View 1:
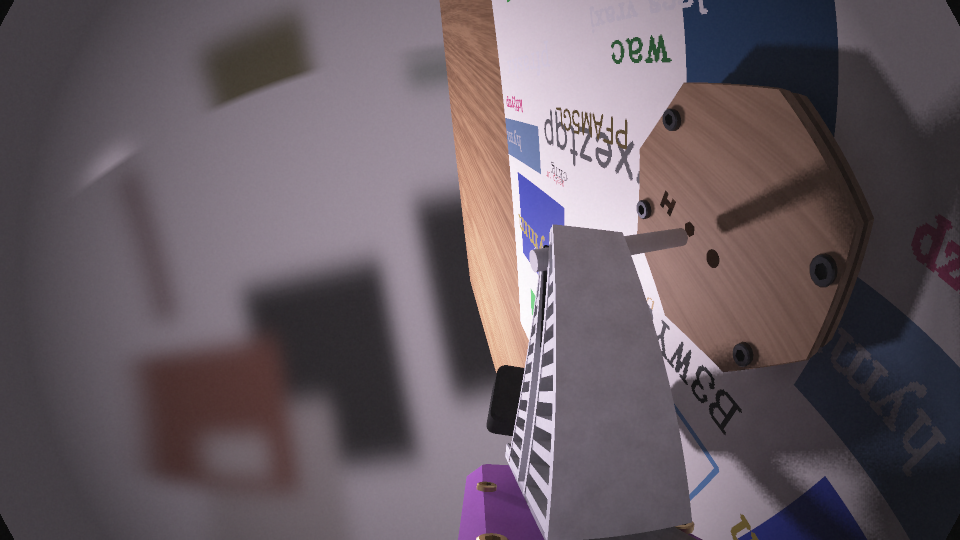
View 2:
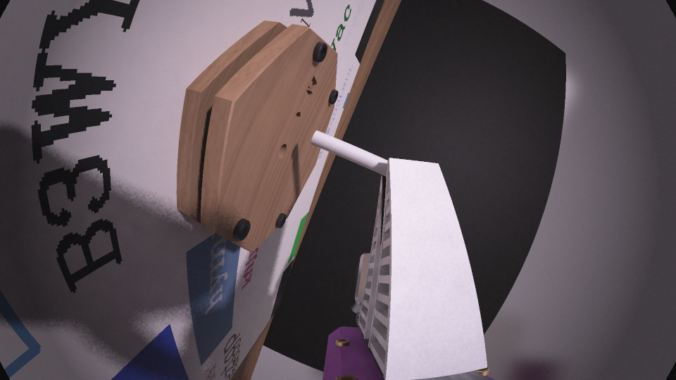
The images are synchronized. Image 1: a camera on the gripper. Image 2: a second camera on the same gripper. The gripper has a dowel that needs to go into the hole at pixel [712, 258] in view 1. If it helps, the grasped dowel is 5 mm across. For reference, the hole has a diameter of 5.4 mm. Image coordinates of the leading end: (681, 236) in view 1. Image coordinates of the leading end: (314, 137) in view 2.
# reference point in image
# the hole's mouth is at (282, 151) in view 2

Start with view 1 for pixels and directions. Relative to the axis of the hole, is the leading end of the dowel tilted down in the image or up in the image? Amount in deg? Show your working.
Leading end at (681, 236)
30 mm back along its center line: (593, 251)
If it were straight, that would be at (589, 256)
The difference has a component of 3.9 px up in the image
At about 4.23 px/mm, that's 3.9 / 4.23 = 0.9 mm
Its back end leans asin(0.9 / 30) = 2° that way, so its leading end points down in the image
So: Down, 2°
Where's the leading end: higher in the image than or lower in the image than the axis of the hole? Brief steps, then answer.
Leading end at (681, 236), hole at (712, 258)
Gap along the axis ≈ 7.4 mm
Pushed straight in, it lands at (699, 233)
Its miss has a component of 28.1 px up in the image
Scale that way ≈ 3.55 px/mm
Offset = 28.1 / 3.55 = 7.9 mm
So: Higher
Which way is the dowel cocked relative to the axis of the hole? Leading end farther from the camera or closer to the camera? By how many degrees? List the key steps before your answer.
If it were straight, the dowel would be seen about 49° from end-on
It's seen about 44° from end-on
Its back end leans 49 - 44 = 5° closer to the camera, so its leading end points farther from the camera
So: Farther, 5°
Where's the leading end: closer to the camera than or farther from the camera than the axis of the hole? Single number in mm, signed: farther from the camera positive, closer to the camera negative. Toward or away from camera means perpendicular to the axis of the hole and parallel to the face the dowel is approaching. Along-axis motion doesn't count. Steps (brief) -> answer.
View 1: leading end at (681, 236), hole at (712, 258)
View 2: leading end at (314, 137), hole at (282, 151)
Let g be the gap along the axis, d the offset away from view 1's camera, and s the offset downward in view 1
s ≈ -7.9 mm
In view 1 it looks 7.1 mm out along the axis: 0.7 g + 0.71 d + 0.04 s = 7.1
In view 2 it looks 7.8 mm out along the axis: 0.92 g - 0.3 d - 0.24 s = 7.8
Solving: g = 7.4 mm, d = 3.1 mm
So: 3.1
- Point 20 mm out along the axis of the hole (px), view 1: (660, 273)
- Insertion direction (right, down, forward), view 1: [0.97, -0.20, 0.11]
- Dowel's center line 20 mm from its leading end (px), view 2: (370, 161)
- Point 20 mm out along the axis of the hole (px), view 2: (339, 174)
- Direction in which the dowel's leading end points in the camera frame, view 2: [-0.92, -0.40, 0.03]
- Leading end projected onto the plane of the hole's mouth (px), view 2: (294, 130)
